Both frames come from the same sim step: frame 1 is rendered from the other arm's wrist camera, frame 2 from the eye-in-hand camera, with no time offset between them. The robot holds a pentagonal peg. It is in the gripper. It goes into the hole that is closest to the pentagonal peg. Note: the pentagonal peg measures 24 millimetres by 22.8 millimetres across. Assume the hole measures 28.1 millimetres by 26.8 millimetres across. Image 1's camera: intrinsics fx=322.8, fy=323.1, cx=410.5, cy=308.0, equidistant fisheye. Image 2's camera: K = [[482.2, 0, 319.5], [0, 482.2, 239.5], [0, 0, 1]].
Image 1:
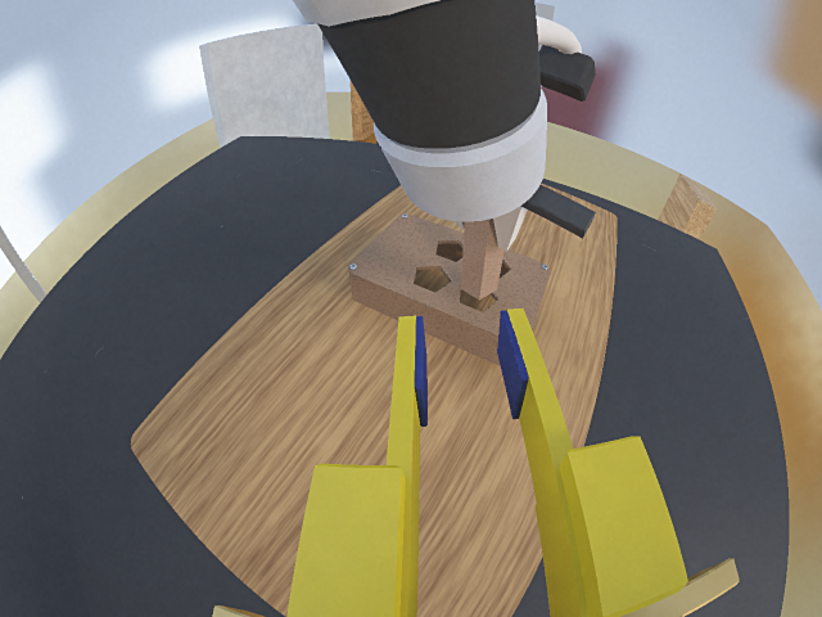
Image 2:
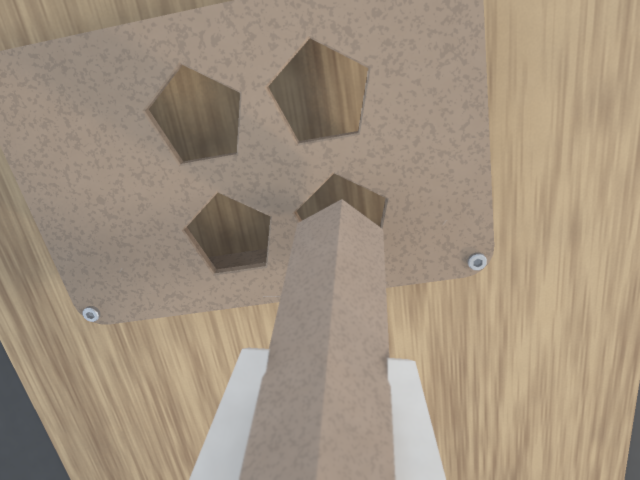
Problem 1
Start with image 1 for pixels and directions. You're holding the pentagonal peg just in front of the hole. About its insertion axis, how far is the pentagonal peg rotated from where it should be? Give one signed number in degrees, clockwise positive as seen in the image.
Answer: +13°
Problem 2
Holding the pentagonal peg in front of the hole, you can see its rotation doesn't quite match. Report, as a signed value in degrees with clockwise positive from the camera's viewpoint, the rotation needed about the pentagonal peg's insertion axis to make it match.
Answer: -13 degrees
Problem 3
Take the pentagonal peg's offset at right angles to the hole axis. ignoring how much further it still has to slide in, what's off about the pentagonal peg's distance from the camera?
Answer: it's too close
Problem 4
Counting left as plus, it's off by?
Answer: 1.0 mm
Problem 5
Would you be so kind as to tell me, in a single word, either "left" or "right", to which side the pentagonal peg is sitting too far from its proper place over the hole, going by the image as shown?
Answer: left
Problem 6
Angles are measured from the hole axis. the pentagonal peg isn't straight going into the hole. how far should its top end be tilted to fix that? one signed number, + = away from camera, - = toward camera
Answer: +8°
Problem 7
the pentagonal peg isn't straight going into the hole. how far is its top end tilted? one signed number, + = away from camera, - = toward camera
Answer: -8°
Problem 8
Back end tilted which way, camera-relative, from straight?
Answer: Toward the camera.
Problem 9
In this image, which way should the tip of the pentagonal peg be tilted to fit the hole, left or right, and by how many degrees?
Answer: Left, 5 degrees
